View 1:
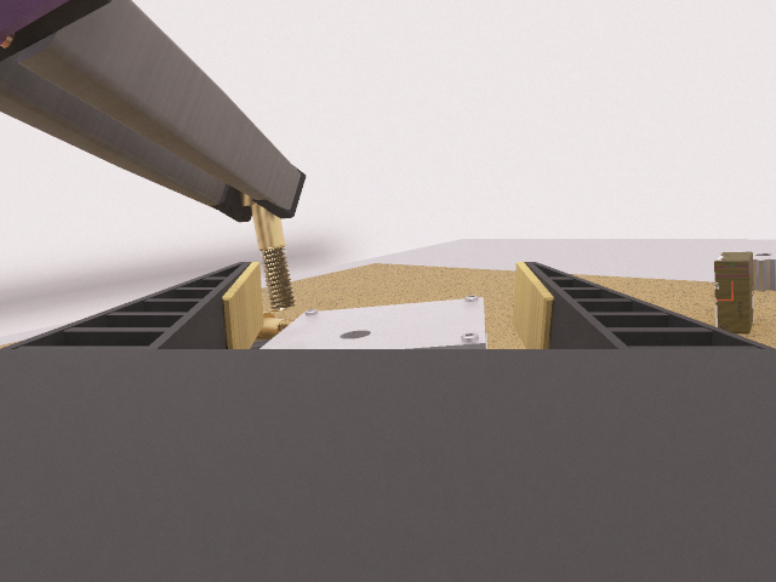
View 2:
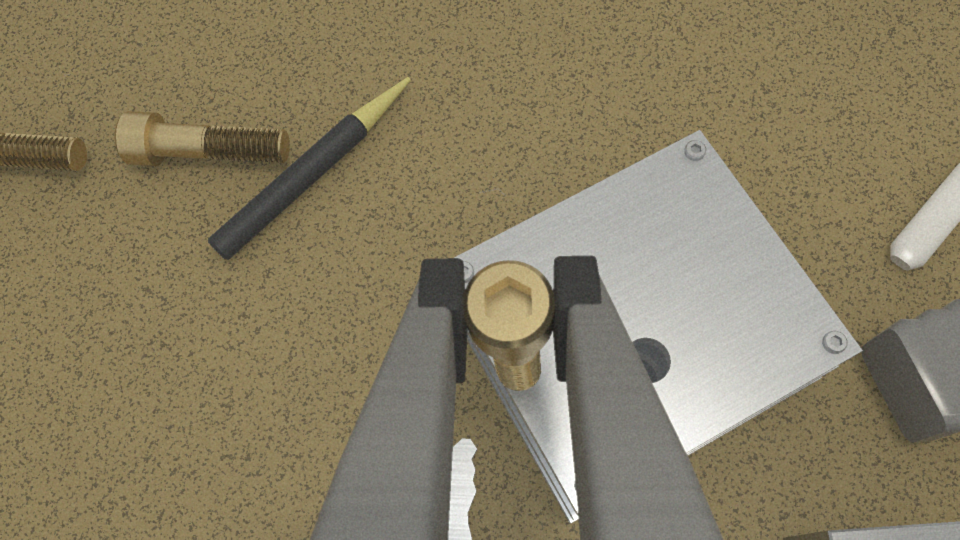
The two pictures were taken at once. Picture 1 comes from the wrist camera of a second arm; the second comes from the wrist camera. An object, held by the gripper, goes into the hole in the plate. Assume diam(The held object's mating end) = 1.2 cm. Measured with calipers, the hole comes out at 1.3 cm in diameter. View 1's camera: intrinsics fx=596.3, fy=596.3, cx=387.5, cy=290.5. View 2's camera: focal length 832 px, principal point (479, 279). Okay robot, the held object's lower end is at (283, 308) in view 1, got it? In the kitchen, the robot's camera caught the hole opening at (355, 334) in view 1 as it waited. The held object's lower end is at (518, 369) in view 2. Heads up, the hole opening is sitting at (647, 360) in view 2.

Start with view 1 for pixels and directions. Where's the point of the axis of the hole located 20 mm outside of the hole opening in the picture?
(349, 287)

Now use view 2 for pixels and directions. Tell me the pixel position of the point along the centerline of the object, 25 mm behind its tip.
(514, 344)

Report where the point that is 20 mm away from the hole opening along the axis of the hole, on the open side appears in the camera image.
(658, 340)

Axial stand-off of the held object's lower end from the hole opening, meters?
0.011 m

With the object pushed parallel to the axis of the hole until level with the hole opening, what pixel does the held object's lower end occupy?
(518, 379)

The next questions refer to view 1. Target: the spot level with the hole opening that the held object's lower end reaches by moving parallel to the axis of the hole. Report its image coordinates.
(287, 332)

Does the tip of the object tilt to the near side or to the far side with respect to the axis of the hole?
near side

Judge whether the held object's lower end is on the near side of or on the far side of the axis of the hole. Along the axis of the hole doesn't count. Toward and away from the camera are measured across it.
far side

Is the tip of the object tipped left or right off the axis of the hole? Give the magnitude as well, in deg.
1.7° right

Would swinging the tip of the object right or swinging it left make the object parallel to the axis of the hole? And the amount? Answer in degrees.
1.7° left

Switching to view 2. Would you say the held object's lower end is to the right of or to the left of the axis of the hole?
left

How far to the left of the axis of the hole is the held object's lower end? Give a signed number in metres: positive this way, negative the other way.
0.035
